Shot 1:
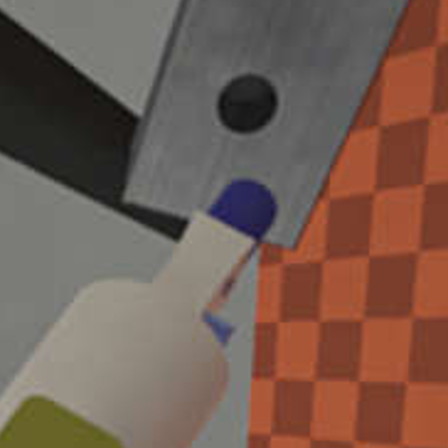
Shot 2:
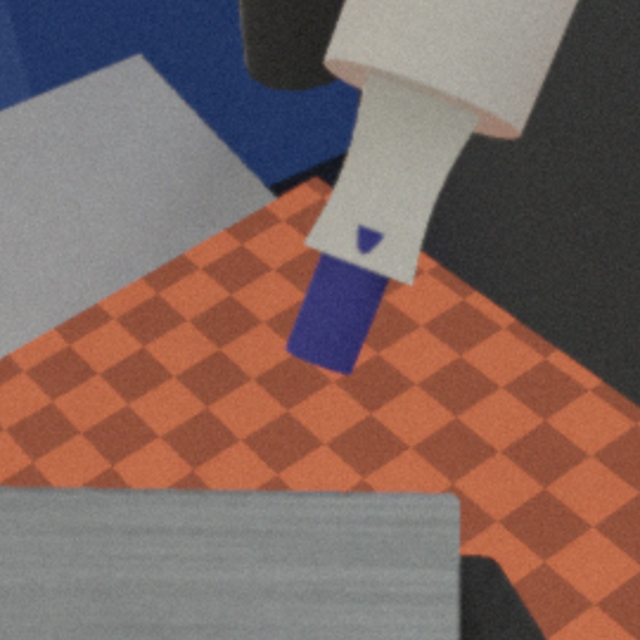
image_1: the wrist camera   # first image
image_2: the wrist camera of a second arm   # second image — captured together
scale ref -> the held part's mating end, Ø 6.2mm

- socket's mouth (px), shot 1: [247, 104]
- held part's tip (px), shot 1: [250, 203]
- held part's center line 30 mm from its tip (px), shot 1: [109, 405]
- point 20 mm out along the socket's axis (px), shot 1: [246, 190]
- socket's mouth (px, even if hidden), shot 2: [263, 502]
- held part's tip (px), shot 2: [317, 362]
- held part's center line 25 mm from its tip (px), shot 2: [433, 67]
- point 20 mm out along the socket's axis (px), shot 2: [267, 270]
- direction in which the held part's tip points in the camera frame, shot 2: [-0.34, 0.89, 0.31]
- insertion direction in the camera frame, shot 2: [-0.02, 1.00, -0.03]
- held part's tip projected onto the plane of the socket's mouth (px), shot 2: [315, 506]
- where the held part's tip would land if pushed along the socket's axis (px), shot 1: [250, 149]
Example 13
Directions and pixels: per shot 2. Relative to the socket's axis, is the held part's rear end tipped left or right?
right
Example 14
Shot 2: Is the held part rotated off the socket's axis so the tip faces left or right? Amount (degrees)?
left, 20.5°
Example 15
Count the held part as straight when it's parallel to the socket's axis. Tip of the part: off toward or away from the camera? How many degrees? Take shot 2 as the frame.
Away, 19.3°
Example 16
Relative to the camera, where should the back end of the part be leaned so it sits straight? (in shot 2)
Away from the camera
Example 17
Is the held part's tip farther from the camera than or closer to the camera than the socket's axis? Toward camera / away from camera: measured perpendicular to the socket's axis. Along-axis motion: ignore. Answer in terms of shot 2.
farther
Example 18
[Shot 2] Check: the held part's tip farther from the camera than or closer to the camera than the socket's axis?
farther
